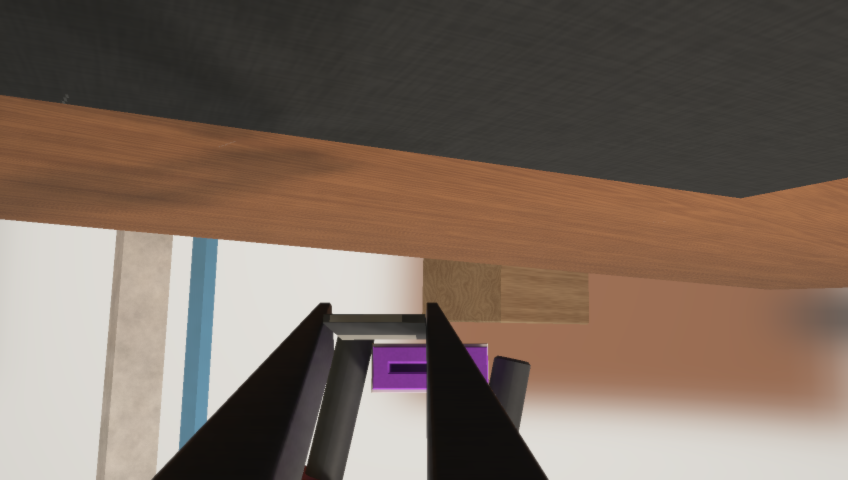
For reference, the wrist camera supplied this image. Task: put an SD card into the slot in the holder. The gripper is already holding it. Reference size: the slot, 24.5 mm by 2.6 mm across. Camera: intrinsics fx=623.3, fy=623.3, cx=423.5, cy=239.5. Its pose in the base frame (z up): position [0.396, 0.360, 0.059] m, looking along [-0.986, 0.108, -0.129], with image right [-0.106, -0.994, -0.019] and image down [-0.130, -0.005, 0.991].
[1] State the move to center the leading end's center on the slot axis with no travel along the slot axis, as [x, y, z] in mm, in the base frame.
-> [-0.7, -13.2, 8.4]
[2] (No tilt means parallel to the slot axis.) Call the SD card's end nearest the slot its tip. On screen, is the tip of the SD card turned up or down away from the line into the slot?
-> down
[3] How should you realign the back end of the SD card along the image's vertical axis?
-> Tilt it down
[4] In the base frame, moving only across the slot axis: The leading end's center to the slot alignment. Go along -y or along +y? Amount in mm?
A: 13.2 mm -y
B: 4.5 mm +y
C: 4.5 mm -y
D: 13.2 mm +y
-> A
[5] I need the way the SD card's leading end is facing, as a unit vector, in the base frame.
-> [-0.98, 0.09, 0.15]
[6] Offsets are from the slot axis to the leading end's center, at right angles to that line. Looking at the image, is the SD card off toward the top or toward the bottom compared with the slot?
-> It's off toward the top of the image.
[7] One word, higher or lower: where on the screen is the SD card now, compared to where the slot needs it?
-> higher
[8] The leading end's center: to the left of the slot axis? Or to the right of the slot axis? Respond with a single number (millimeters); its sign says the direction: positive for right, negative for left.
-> -13.1
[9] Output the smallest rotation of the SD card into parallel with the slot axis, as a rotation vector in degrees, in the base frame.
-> [0, -4, -1]
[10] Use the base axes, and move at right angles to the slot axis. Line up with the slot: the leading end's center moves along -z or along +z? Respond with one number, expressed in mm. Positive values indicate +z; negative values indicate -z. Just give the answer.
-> 8.4
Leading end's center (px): [384, 336]
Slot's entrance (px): [430, 367]
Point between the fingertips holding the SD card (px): [379, 326]
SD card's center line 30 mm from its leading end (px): [374, 319]
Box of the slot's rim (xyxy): [389, 363, 471, 372]
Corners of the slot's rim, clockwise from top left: [389, 363], [471, 363], [471, 372], [389, 372]
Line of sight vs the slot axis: 1 degree
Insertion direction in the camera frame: [0.00, 0.21, 0.98]
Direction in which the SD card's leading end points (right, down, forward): [0.02, 0.28, 0.96]
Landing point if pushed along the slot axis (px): [386, 338]
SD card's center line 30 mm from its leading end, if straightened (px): [376, 328]
